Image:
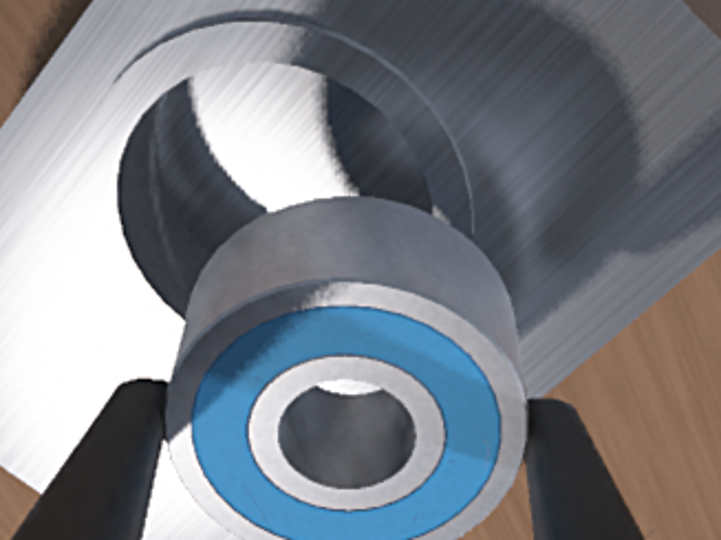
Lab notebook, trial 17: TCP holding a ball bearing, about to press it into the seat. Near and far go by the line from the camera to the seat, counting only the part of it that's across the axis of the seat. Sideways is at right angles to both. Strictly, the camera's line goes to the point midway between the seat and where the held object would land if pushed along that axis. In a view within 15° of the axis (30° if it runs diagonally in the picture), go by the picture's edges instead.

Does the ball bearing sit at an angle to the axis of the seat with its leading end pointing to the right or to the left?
left
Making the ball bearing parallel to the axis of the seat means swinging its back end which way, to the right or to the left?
left
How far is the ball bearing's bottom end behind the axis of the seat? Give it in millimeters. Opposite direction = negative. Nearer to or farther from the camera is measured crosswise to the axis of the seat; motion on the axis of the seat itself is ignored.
4.7
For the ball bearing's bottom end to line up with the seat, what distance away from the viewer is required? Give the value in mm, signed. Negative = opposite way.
-4.7
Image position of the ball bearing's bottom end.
(351, 343)
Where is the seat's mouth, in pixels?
(274, 220)
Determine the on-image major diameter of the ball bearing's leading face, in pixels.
329 px
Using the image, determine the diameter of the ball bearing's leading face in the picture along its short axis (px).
273 px
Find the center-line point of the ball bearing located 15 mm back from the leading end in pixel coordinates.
(347, 433)
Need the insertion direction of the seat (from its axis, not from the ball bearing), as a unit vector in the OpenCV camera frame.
[0.10, -0.53, 0.84]
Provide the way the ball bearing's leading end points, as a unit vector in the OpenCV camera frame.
[-0.02, -0.58, 0.81]
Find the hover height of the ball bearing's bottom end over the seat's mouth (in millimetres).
9.9 mm
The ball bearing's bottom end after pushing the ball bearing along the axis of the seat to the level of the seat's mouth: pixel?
(365, 298)
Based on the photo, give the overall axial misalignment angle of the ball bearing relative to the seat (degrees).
8 degrees
